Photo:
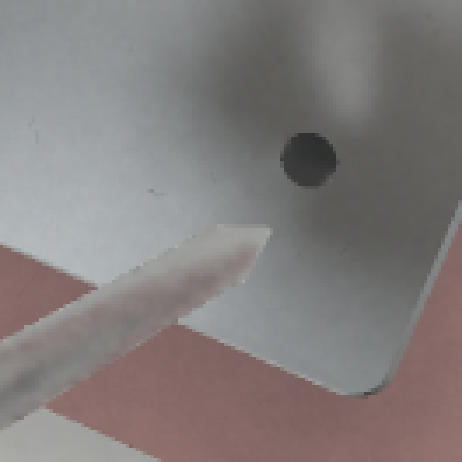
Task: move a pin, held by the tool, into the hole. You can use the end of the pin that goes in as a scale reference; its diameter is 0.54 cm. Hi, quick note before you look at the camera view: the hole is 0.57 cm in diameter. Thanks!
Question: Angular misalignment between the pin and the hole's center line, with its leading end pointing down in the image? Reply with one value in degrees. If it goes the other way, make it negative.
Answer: 2
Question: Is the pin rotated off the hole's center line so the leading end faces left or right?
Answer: right
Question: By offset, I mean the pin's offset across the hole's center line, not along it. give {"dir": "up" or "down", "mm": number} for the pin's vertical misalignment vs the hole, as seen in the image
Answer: {"dir": "down", "mm": 1.1}
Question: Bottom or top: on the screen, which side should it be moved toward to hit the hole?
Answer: top
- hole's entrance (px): (308, 160)
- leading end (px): (266, 230)
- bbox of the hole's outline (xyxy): [280, 132, 336, 187]
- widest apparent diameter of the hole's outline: 58 px
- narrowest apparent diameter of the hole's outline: 54 px
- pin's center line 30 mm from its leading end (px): (83, 337)
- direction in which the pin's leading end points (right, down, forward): [0.45, -0.24, 0.86]
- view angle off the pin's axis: 31°
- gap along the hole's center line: 1.85 cm
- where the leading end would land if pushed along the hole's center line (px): (310, 171)
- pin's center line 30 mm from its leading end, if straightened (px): (169, 362)
